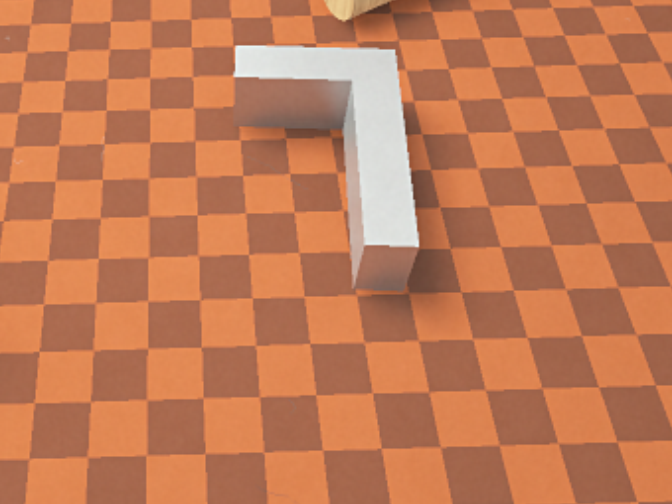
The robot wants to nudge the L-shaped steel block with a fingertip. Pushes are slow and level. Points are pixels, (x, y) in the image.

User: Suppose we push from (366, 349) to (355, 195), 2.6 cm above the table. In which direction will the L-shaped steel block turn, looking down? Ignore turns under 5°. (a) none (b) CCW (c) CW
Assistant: a
